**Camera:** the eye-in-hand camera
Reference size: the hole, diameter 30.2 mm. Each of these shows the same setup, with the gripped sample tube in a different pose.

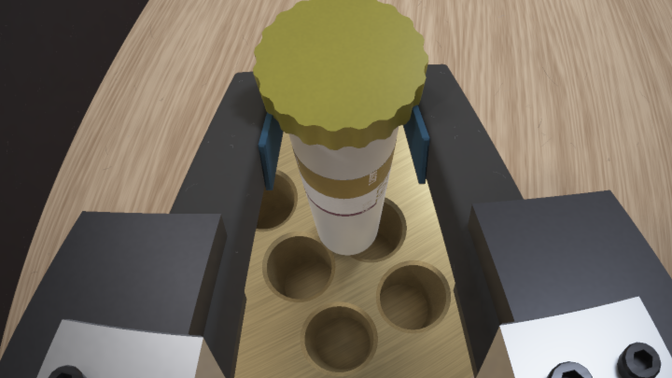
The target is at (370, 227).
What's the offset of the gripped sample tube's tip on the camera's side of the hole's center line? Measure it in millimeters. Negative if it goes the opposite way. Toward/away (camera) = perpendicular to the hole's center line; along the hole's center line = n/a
+1.4
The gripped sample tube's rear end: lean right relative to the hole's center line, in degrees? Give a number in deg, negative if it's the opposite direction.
+1
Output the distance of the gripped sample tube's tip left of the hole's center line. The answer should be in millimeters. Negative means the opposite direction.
+10.6
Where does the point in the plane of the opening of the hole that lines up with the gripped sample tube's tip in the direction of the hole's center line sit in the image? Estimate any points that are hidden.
(347, 230)
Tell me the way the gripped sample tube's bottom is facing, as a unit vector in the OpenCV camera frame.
[0.02, 0.48, 0.88]
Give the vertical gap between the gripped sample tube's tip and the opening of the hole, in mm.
6.2

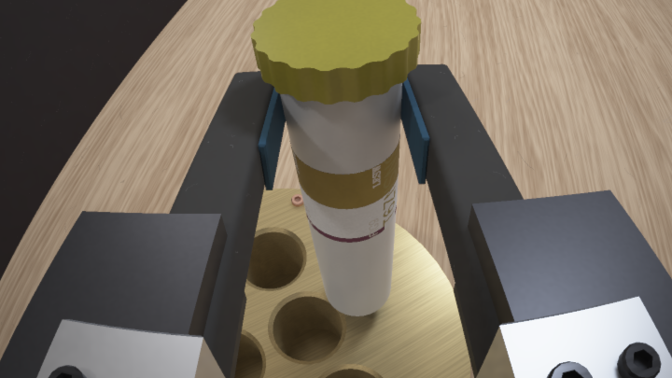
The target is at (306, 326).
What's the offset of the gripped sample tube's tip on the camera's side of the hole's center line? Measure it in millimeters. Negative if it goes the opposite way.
-10.9
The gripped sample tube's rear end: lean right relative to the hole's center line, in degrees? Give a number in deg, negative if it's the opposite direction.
-2
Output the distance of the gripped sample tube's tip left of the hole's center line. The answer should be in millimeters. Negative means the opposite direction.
-23.9
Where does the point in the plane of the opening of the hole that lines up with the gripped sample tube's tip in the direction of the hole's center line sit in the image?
(357, 295)
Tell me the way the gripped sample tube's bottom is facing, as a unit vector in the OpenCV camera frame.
[0.06, 0.72, 0.70]
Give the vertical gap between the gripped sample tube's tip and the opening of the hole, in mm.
11.1

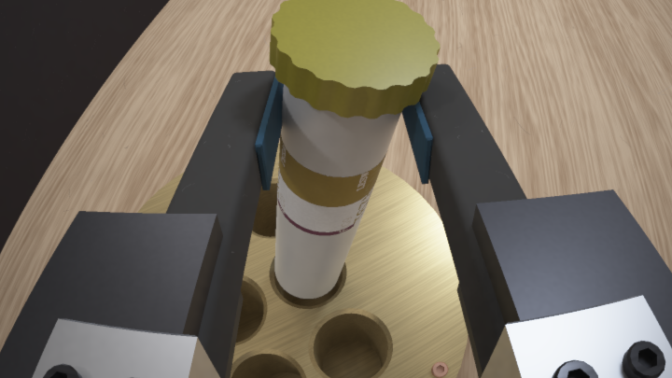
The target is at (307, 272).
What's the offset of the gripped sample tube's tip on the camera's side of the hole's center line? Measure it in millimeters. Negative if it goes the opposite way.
0.0
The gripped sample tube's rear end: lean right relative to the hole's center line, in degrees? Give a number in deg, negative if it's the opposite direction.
+10
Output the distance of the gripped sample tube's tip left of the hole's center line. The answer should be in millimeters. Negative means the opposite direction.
0.0
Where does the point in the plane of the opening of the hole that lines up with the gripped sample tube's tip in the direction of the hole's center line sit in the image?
(307, 272)
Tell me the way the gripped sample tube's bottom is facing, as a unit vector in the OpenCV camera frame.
[-0.15, 0.65, 0.74]
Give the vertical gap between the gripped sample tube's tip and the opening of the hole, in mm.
3.4

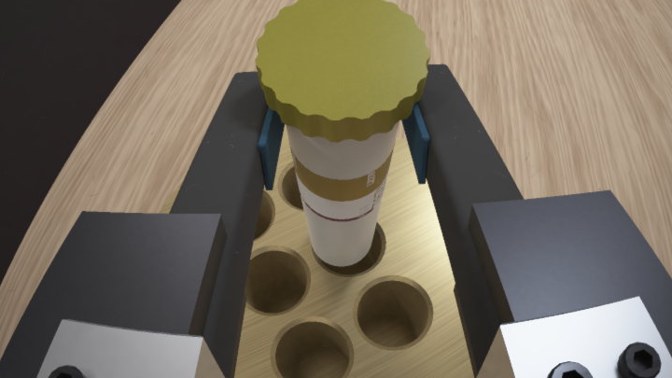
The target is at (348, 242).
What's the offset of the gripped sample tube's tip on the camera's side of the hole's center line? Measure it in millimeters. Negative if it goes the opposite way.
-1.4
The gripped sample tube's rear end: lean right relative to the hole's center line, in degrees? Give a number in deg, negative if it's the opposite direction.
+1
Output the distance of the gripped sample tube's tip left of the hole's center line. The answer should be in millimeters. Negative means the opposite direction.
+3.1
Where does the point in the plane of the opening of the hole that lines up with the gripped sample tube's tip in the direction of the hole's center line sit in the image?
(341, 240)
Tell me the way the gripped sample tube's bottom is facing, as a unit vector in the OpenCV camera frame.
[-0.01, 0.53, 0.85]
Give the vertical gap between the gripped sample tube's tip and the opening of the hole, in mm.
3.0

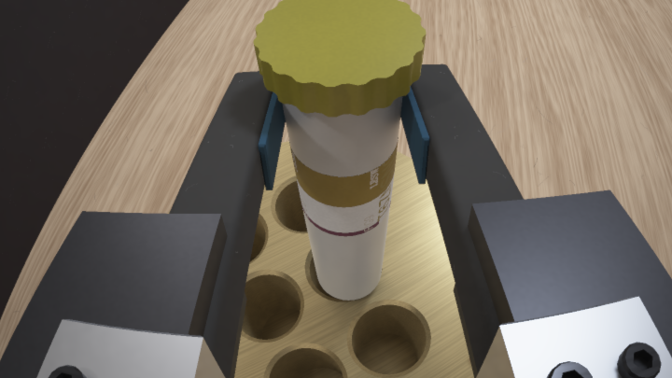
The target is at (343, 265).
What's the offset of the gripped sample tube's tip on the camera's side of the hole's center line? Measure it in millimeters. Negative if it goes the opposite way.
+3.7
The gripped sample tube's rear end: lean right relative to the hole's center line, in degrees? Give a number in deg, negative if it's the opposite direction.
+3
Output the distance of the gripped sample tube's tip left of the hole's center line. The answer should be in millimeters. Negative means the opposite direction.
-2.0
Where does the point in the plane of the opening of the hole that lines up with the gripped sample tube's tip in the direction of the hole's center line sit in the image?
(349, 272)
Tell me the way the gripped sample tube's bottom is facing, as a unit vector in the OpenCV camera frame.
[0.03, 0.66, 0.75]
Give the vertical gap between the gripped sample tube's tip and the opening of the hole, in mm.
1.8

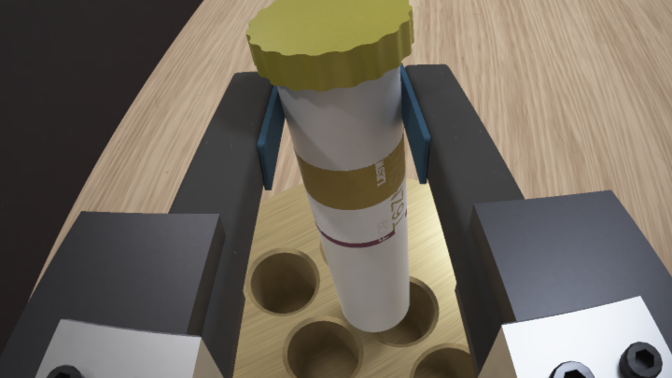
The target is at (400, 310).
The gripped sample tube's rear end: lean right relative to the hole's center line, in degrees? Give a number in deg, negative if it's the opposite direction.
-8
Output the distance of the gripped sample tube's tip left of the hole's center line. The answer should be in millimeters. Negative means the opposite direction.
+10.9
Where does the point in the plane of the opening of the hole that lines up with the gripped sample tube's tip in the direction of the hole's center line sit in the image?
(374, 311)
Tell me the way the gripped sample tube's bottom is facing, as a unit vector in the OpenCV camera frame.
[0.13, 0.77, 0.63]
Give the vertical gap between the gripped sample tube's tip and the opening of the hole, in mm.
12.1

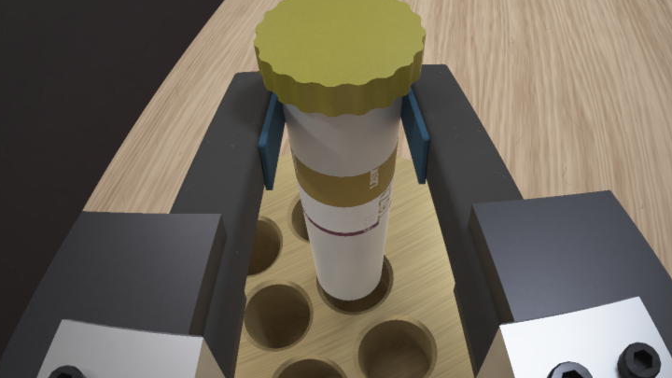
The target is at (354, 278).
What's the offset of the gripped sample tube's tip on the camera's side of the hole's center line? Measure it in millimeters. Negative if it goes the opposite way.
-2.4
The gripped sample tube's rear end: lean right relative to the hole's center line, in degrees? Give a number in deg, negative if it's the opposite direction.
+7
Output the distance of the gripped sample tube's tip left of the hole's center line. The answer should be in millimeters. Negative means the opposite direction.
+1.1
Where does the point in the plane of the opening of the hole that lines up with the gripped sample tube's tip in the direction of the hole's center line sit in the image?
(350, 274)
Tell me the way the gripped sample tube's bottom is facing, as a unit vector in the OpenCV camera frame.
[0.03, 0.66, 0.75]
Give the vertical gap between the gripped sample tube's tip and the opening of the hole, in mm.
4.3

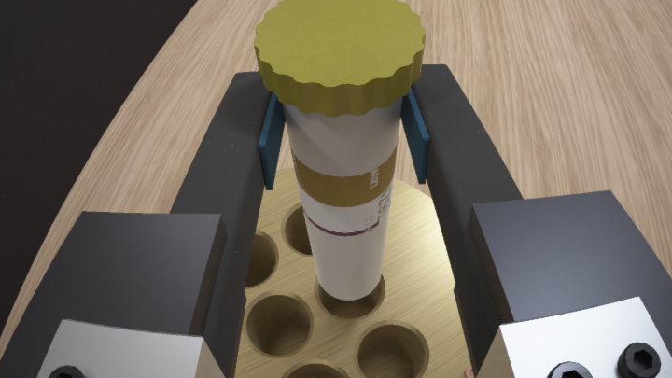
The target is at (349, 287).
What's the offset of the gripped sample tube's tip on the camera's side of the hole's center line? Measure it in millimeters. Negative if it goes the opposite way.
0.0
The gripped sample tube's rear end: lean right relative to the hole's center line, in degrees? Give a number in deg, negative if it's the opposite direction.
0
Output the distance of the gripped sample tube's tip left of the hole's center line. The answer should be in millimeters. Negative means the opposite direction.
0.0
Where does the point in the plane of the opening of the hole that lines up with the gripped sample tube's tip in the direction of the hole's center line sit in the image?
(349, 287)
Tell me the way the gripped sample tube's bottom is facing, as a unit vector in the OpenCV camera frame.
[0.03, 0.66, 0.75]
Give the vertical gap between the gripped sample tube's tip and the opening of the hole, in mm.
21.5
